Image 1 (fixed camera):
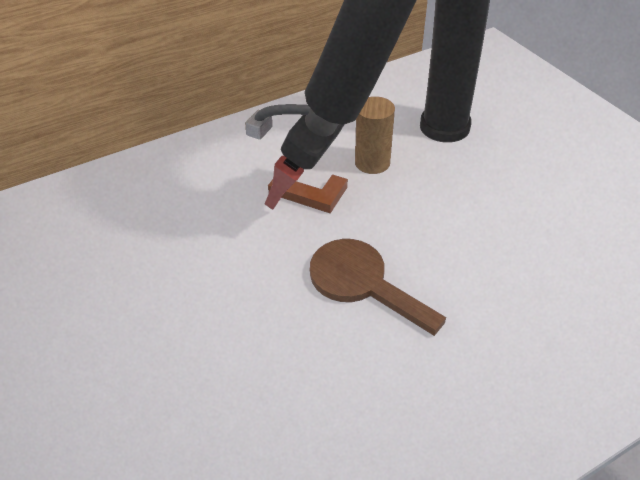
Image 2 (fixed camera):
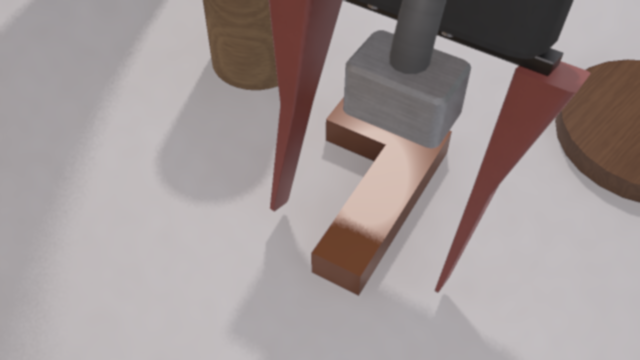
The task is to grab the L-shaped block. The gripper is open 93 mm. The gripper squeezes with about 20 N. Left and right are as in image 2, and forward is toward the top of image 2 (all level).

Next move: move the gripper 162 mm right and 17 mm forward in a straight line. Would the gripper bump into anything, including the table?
Yes.
